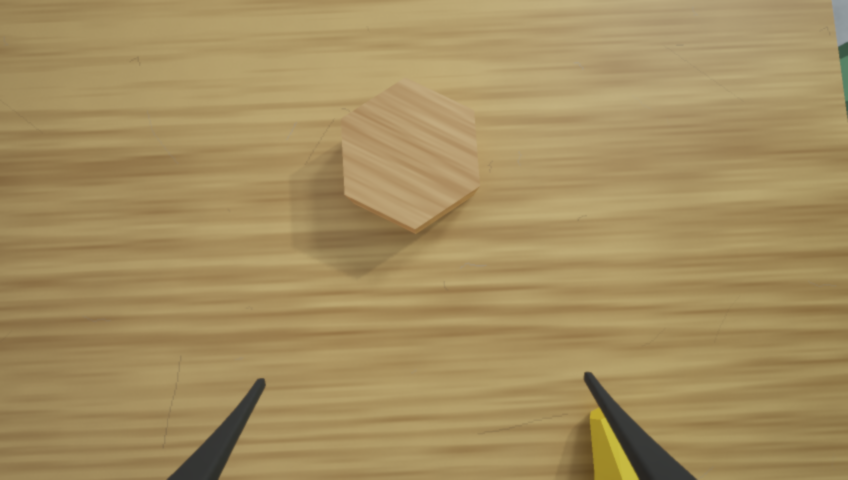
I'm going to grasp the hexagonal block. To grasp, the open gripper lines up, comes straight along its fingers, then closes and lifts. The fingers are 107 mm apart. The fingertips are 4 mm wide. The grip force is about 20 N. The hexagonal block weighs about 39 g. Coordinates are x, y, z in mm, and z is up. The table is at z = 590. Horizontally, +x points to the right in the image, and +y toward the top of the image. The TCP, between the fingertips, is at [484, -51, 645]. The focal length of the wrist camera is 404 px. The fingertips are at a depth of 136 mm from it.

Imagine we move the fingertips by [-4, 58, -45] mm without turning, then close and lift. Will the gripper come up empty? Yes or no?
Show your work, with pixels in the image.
Open fingertips: [299, 225] and [533, 221]
Their height above the table: 10 mm
Way in: clear.
The fingers overlap it by 13 mm from their tips.
They only catch its edge, so the first finger pushes it aside.
Answer: Yes

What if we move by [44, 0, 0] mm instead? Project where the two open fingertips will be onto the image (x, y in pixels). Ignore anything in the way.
[395, 381] and [712, 375]

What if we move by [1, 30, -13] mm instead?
[283, 290] and [569, 284]
